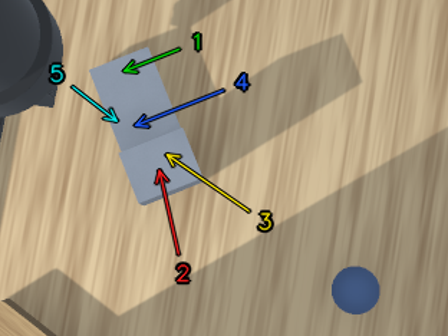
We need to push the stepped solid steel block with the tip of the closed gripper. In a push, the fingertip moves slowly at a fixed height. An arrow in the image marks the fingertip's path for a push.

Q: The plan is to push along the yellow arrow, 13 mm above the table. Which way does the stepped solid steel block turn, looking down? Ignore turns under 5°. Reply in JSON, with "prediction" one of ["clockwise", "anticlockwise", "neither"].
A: {"prediction": "neither"}

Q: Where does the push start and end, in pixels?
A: From (249, 211) to (167, 154)
